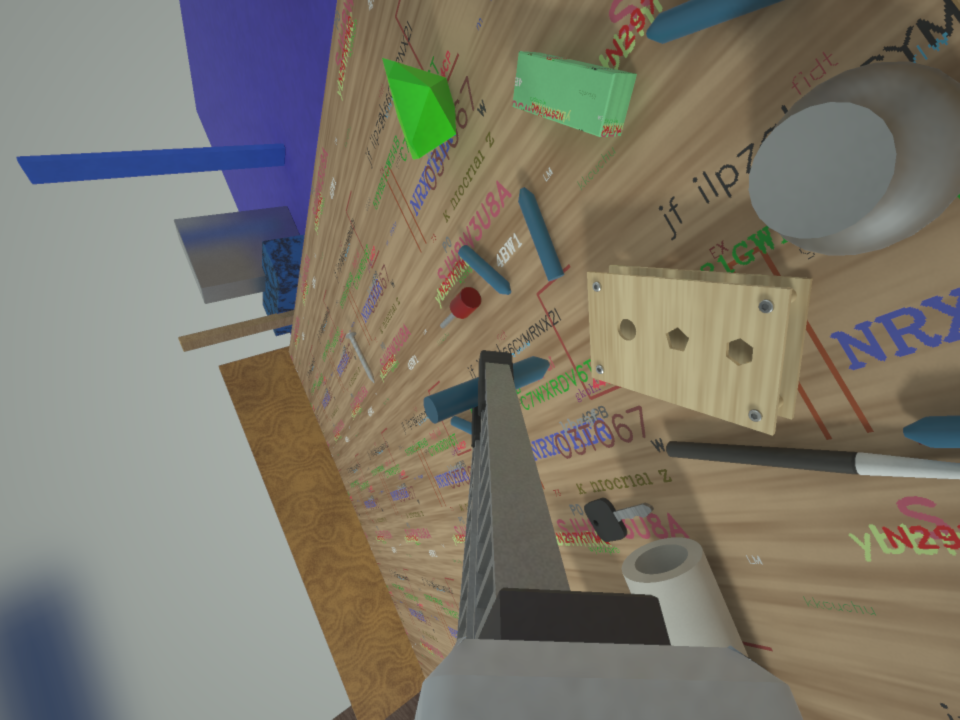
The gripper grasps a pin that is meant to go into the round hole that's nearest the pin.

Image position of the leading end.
[546, 363]
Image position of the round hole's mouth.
[626, 329]
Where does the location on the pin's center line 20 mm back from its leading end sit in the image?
[501, 381]
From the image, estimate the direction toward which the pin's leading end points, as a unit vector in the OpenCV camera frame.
[0.80, -0.29, 0.52]
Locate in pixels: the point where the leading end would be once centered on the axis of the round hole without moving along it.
[545, 363]
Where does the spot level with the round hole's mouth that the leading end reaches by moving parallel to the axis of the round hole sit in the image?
[627, 329]
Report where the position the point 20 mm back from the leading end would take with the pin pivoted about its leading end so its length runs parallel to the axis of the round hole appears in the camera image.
[501, 382]
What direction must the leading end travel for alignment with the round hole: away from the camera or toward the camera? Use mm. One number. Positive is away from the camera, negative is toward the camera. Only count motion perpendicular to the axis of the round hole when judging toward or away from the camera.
0.6
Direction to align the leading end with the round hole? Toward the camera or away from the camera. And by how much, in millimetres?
away, 0.6 mm
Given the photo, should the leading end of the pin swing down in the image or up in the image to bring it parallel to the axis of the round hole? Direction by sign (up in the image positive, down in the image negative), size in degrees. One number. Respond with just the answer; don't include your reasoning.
1
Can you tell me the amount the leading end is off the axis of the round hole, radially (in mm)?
0.6 mm
